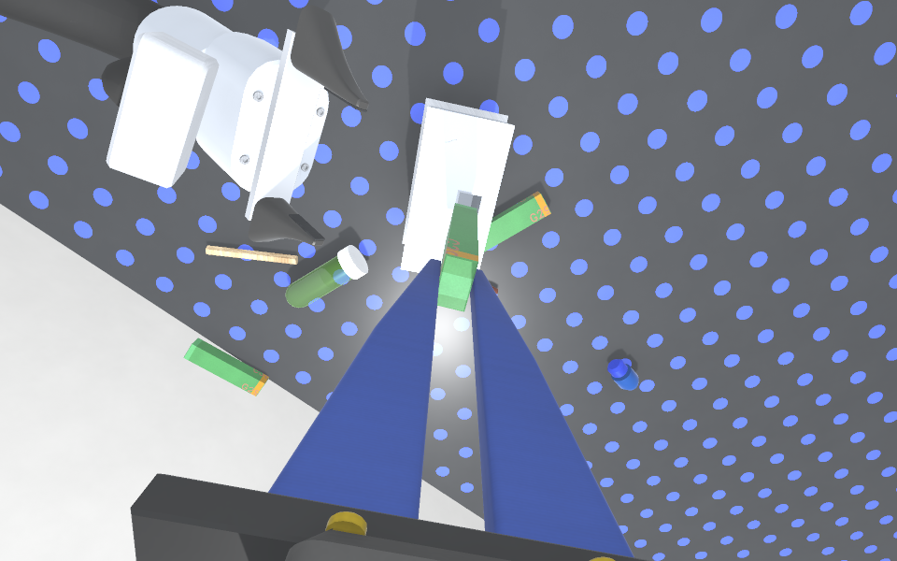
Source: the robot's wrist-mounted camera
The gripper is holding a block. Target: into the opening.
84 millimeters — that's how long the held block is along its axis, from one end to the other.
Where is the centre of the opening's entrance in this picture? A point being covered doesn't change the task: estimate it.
[467, 213]
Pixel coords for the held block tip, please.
[461, 223]
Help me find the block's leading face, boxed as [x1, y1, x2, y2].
[447, 203, 475, 242]
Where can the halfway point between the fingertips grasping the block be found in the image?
[455, 269]
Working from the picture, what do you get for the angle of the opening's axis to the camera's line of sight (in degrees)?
14
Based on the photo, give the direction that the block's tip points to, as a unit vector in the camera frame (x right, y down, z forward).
[0.05, -0.39, 0.92]
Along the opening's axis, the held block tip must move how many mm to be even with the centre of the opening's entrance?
Can't tell exactly from nearly end-on: about 7 to 33 mm. A look from the side would settle it.
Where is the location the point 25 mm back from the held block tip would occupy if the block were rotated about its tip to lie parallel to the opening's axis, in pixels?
[463, 237]
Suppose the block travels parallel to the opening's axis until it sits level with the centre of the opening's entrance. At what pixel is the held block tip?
[460, 216]
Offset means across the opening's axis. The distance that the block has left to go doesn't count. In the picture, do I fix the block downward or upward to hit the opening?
Fix it upward in the picture.
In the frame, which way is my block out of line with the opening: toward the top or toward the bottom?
bottom
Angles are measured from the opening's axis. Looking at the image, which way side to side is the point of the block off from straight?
Right
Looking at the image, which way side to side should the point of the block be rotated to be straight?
Left
